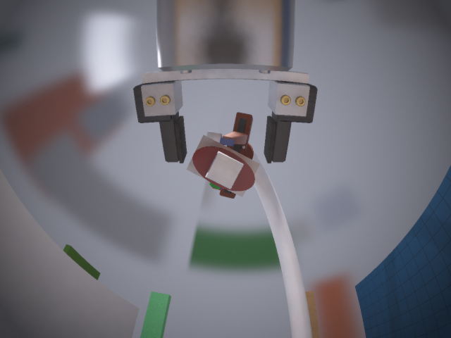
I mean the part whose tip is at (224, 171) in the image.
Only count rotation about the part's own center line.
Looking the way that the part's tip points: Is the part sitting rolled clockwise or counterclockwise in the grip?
Counterclockwise
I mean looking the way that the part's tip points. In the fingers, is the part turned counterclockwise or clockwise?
Counterclockwise
